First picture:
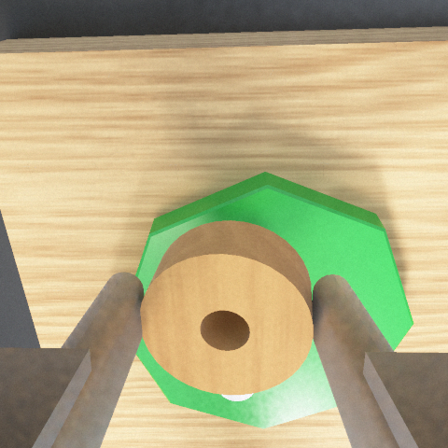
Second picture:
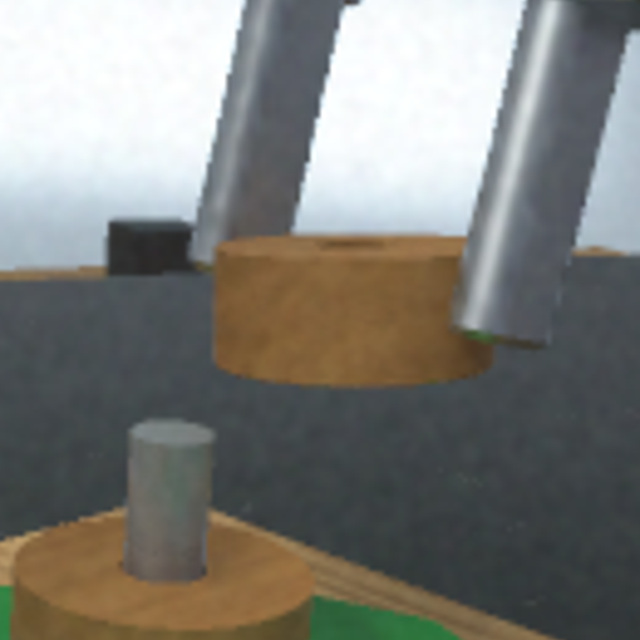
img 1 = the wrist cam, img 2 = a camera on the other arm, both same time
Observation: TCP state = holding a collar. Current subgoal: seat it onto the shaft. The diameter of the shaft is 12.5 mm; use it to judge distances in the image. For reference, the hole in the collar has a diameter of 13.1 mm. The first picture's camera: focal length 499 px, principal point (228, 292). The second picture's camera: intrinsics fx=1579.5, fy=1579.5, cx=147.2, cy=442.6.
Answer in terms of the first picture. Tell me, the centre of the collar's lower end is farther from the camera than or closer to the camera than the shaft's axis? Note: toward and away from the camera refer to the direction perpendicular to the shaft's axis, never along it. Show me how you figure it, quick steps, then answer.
The first picture: leading end at (232, 291), shaft at (237, 388)
The second picture: leading end at (353, 362), shaft at (173, 432)
Let g be the gap along the axis, d the offset away from the first picture's camera, and s the offset to the right in the first picture
s ≈ -1.0 mm
In the first picture it looks -27.8 mm out along the axis: 0.69 g + 0.73 d = -27.8
In the second picture it looks 13.6 mm out along the axis: 0.96 g - 0.21 d - 0.2 s = 13.6
Solving: g = 4.7 mm, d = -42.5 mm
Answer: Closer
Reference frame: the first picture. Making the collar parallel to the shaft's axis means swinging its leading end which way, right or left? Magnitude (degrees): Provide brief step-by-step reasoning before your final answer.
Leading end at (232, 291)
10 mm back along its center line: (229, 310)
If it were straight, that would be at (233, 310)
The difference has a component of 4.0 px left
At about 3.62 px/mm, that's 4.0 / 3.62 = 1.1 mm
Its back end leans asin(1.1 / 10) = 6° that way, so its leading end points right
Answer: 6° left
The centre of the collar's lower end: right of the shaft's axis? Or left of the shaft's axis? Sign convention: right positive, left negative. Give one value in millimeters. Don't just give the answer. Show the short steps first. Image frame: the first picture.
Leading end at (232, 291), shaft at (237, 388)
Gap along the axis ≈ 4.7 mm
Pushed straight on, it lands at (232, 283)
Its miss has a component of 3.1 px left
Scale that way ≈ 3.09 px/mm
Offset = 3.1 / 3.09 = 1.0 mm
Answer: -1.0
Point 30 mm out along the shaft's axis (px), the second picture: (186, 229)
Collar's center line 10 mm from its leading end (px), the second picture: (353, 302)
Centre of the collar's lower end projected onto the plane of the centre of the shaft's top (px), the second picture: (350, 389)
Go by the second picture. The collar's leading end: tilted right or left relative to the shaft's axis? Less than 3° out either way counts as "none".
Right
